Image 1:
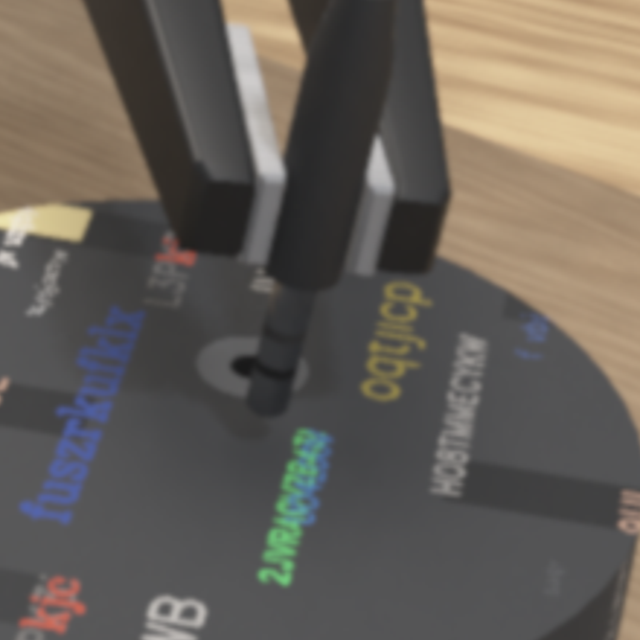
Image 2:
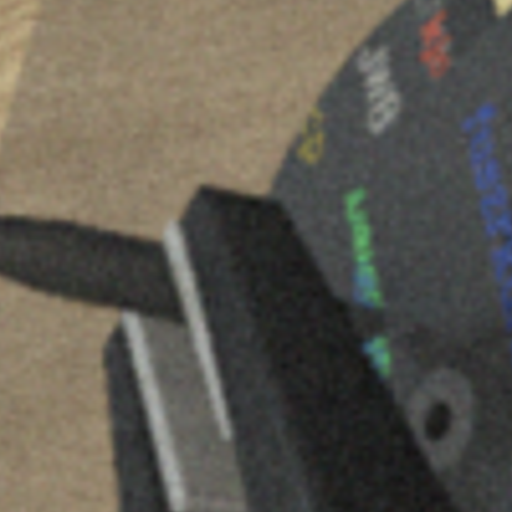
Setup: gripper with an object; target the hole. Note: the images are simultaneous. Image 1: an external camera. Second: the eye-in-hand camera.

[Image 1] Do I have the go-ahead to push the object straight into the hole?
No. Tilt the object's back end 5° left, pivoting on its tip. Shift the object 1.5 mm left and 10.8 mm away from the camera. Then push it straight in.
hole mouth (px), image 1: (252, 367)
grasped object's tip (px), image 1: (265, 409)
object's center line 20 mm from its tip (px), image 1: (315, 204)
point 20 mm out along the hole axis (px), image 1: (278, 162)
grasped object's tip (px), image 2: (377, 325)
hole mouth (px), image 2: (437, 421)
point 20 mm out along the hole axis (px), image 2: (254, 381)
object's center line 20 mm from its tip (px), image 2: (185, 286)
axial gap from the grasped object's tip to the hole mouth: 3.2 mm
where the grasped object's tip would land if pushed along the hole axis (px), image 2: (404, 332)
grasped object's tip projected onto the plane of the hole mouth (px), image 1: (261, 441)
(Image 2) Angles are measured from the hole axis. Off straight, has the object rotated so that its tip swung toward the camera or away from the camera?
Toward the camera
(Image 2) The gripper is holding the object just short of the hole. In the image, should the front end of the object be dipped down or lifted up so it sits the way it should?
down
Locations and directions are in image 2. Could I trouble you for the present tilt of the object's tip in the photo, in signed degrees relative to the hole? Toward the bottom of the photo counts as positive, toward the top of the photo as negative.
-2°
